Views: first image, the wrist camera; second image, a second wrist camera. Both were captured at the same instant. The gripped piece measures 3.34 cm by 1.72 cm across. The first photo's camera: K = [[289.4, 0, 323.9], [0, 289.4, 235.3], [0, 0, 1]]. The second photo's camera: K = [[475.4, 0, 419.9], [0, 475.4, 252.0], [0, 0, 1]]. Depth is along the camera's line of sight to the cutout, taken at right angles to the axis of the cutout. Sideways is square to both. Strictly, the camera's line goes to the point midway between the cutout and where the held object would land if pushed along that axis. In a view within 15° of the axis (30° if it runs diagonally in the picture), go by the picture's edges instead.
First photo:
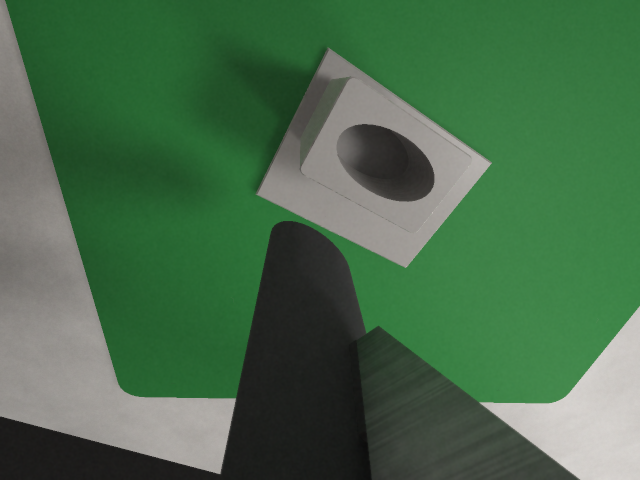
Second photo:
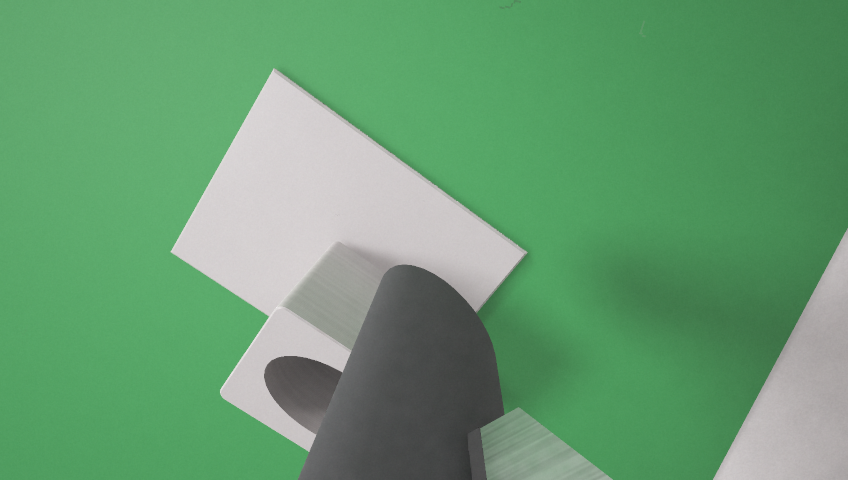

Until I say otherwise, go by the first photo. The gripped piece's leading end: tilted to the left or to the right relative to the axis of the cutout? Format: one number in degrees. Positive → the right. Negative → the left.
0
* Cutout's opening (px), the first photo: (387, 165)
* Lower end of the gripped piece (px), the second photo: (439, 331)
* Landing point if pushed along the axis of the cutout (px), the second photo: (440, 313)
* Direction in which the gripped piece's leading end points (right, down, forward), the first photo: [-0.07, -0.46, 0.88]
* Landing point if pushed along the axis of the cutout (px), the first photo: (311, 245)
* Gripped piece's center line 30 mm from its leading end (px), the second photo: (431, 426)
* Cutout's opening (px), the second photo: (329, 404)
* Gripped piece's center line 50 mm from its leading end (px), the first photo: (322, 414)
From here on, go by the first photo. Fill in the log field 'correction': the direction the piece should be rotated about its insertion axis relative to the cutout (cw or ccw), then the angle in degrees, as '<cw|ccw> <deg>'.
ccw 18
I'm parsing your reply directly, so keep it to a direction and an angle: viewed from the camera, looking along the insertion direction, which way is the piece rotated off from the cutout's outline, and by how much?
clockwise 18°
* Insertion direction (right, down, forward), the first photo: [-0.07, -0.46, 0.88]
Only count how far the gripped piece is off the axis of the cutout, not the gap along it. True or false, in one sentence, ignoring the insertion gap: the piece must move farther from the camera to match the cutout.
False, it must not move farther from the camera.
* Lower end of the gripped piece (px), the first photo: (312, 258)
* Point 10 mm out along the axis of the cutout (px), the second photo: (317, 431)
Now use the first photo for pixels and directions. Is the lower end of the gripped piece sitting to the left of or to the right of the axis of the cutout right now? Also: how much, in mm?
Left, 32.3 mm
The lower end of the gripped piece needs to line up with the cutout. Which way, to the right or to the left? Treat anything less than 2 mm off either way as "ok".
Right
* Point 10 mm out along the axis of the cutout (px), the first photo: (396, 174)
